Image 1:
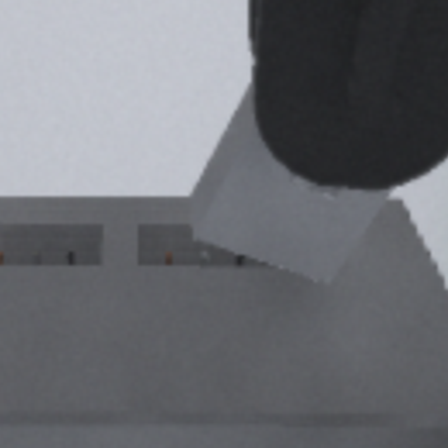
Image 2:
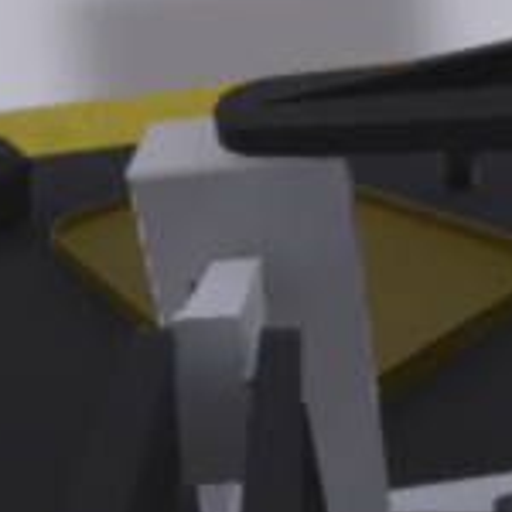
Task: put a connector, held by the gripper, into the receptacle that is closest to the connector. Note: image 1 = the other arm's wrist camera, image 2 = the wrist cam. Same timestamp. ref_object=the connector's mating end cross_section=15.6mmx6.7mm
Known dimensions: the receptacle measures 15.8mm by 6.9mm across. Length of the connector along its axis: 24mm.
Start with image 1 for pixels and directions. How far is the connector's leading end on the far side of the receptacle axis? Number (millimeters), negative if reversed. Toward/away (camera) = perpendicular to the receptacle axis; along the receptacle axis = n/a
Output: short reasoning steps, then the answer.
Image 1: leading end at (256, 240), receptacle at (205, 244)
Image 2: leading end at (241, 316), receptacle at (219, 324)
Let g be the gap along the axis, d the offset away from image 1's camera, and s the offset to the right in image 1
s ≈ 5.6 mm
In image 1 it looks 0.9 mm out along the axis: 0.74 g + 0.67 d - 0.03 s = 0.9
In image 2 it looks 2.8 mm across the axis (right is positive): -0.99 d - 0.11 s = 2.8
Solving: g = 4.6 mm, d = -3.5 mm
=> -3.5
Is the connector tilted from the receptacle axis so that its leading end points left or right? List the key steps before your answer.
Leading end at (256, 240)
10 mm back along its center line: (298, 170)
If it were straight, that would be at (263, 164)
The difference has a component of 35.9 px right
At about 9.99 px/mm, that's 35.9 / 9.99 = 3.6 mm
Its rear end leans asin(3.6 / 10) = 21° that way, so its leading end points left
=> Left
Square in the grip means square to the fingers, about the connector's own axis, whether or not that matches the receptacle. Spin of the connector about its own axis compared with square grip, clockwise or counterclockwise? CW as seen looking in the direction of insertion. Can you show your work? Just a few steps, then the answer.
Across its leading end, its midline runs from (190, 217) to (321, 263)
Square in the fingers, that would run from (190, 214) to (322, 267)
So it's rolled about 5° counterclockwise
=> Counterclockwise
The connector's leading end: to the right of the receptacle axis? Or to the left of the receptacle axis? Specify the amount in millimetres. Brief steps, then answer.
Leading end at (256, 240), receptacle at (205, 244)
Gap along the axis ≈ 4.5 mm
Pushed straight in, it lands at (253, 272)
Its miss has a component of 50.2 px right
Scale that way ≈ 8.95 px/mm
Offset = 50.2 / 8.95 = 5.6 mm
=> Right, 5.6 mm
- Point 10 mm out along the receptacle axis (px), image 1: (209, 174)
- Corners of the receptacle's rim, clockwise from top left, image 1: (137, 223), (268, 224), (278, 266), (137, 265)
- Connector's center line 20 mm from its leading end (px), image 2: (217, 381)
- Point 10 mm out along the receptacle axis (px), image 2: (211, 378)
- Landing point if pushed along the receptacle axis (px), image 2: (243, 294)
